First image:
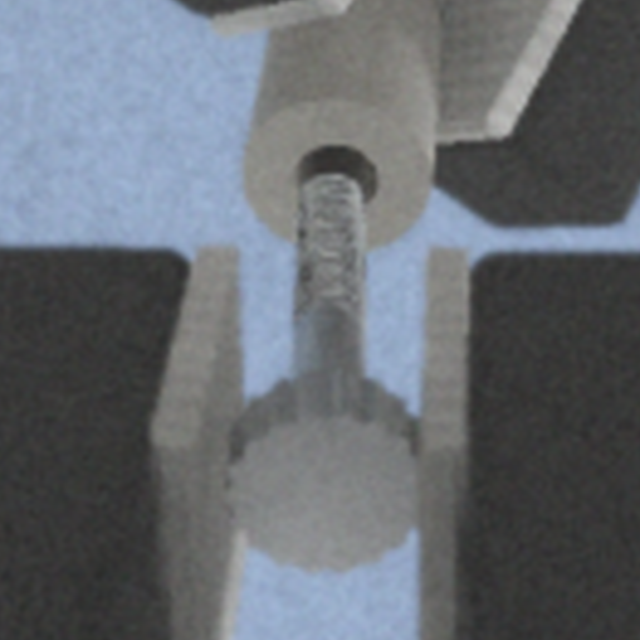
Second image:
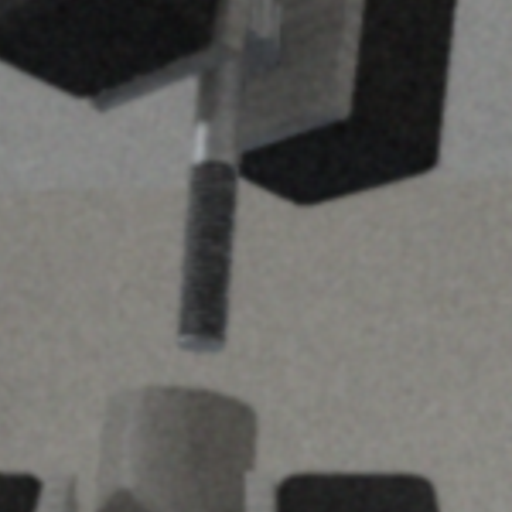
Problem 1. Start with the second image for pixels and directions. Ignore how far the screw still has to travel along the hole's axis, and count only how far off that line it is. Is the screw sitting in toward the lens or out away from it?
in

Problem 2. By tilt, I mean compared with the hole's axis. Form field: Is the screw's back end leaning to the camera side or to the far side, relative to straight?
The back end leans 6° to the camera side.

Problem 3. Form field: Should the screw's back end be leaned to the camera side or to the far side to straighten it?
The back end should be leaned 6° to the far side.

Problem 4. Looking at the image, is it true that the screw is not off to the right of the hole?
No

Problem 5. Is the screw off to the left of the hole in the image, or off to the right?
It's off to the right.
